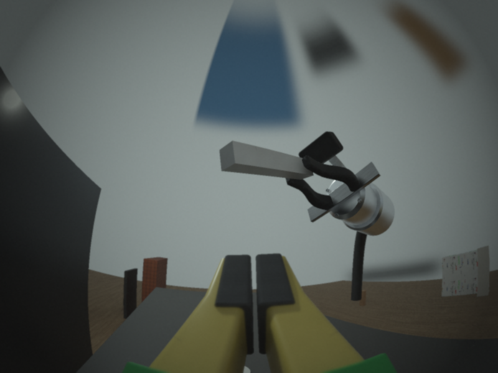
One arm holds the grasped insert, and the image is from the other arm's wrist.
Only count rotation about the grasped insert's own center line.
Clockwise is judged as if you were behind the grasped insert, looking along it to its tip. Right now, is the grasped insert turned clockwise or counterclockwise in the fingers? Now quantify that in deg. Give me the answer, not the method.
19.5° counterclockwise
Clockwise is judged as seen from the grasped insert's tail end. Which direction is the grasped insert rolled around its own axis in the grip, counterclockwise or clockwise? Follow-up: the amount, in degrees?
19.5° counterclockwise
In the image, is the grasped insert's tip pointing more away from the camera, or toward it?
toward
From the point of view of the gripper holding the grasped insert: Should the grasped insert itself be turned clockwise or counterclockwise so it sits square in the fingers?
clockwise
